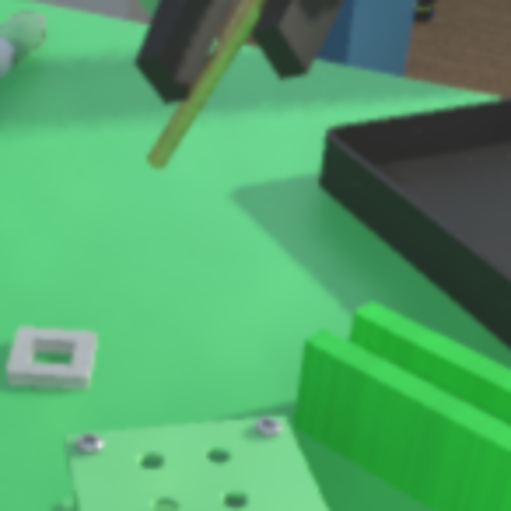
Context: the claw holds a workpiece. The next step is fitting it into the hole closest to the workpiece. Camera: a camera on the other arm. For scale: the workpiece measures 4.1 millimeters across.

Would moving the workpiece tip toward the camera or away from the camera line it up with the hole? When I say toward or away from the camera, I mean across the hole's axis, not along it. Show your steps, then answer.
Tip at x=155, y=162, hole at x=151, y=460
Gap along the axis ≈ 71.2 mm
Pushed straight in, it lands at x=142, y=450
Its miss has a component of 9.6 px away from the camera
Scale that way ≈ 2.78 px/mm
Offset = 9.6 / 2.78 = 3.5 mm
Answer: Toward
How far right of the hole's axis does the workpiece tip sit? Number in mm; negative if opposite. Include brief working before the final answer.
Tip at x=155, y=162, hole at x=151, y=460
Gap along the axis ≈ 71.2 mm
Pushed straight in, it lands at x=142, y=450
Its miss has a component of 8.8 px left
Scale that way ≈ 4.41 px/mm
Offset = 8.8 / 4.41 = 2.0 mm
Answer: -2.0
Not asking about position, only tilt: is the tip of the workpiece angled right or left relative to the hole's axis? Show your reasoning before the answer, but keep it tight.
Tip at x=155, y=162
30 mm back along its center line: x=231, y=41
If it were straight, that would be at x=162, y=6
The difference has a component of 70.3 px right
At about 5.68 px/mm, that's 70.3 / 5.68 = 12.4 mm
Its top leans asin(12.4 / 30) = 24° that way, so its tip points left
Answer: Left
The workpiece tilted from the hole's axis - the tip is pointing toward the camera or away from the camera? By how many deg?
Away, 14 degrees
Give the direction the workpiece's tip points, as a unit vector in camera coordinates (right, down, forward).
[-0.42, 0.56, 0.72]
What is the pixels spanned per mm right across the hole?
4.4
